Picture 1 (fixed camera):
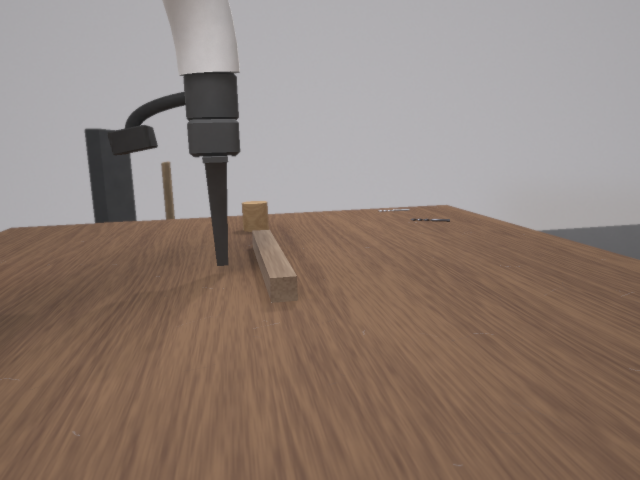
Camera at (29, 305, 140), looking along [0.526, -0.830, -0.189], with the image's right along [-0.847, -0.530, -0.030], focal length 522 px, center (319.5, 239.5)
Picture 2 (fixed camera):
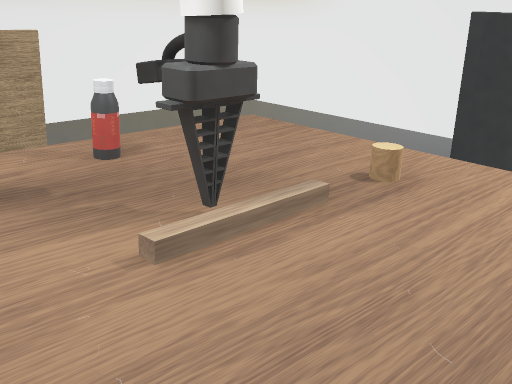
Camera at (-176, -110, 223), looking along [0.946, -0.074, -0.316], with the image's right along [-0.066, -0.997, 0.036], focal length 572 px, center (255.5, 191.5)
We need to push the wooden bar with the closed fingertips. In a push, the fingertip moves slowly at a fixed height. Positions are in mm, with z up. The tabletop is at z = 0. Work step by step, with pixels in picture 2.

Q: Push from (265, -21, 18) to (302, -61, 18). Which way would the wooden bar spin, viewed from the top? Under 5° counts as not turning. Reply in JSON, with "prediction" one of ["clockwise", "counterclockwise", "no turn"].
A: Center of mass: (246, 215)
Path: (105, 255) to (157, 238)
The line of the push goes through the center of mass.
That leaves almost no lever to turn it.
Answer: {"prediction": "no turn"}
